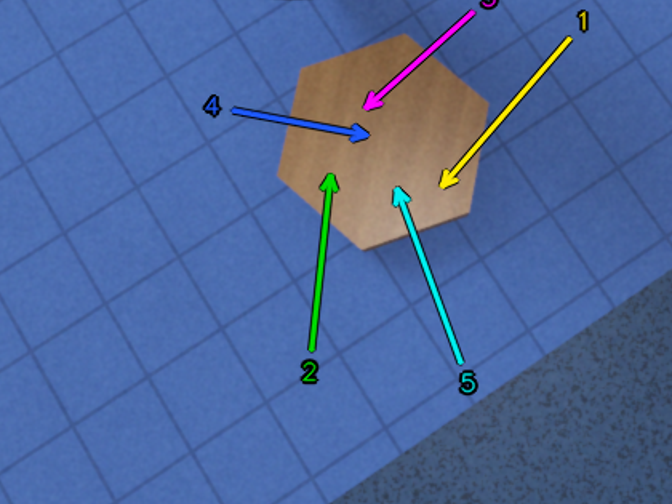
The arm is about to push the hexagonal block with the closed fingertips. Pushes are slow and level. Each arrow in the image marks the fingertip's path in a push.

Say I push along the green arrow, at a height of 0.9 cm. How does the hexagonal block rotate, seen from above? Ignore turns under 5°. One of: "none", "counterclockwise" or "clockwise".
clockwise
